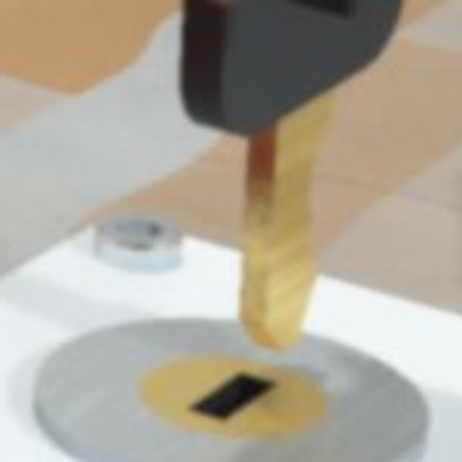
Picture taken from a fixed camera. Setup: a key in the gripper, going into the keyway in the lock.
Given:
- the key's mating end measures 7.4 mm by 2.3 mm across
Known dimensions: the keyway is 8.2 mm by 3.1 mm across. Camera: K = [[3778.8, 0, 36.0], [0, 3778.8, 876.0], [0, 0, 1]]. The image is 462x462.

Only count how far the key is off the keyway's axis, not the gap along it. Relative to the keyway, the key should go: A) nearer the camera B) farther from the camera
A

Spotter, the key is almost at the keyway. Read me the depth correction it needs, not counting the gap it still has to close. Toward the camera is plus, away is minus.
+5.5 mm

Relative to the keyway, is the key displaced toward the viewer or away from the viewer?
Away from the viewer

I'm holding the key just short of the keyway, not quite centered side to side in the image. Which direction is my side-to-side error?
Rightward.

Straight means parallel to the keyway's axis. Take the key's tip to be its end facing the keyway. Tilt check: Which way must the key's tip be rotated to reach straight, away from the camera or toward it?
The tip must be rotated 3° toward the camera.

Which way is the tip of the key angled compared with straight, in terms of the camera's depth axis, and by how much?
Away from the camera, 3°

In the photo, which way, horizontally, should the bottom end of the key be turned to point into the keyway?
Left
